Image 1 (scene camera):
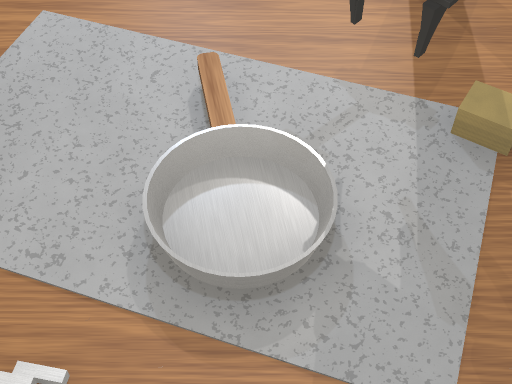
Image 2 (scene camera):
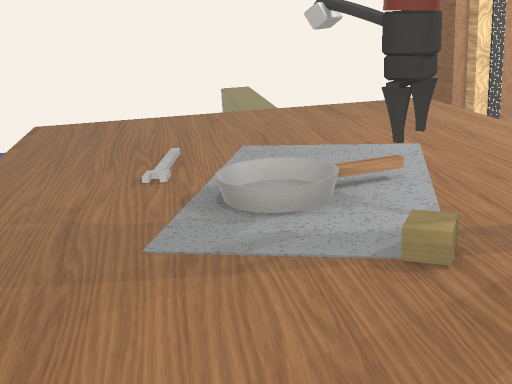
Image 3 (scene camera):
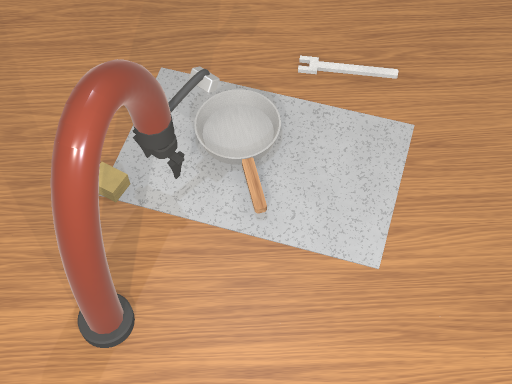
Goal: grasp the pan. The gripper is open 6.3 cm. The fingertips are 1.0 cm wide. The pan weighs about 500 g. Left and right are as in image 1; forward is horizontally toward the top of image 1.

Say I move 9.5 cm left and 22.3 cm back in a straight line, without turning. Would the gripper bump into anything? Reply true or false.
false
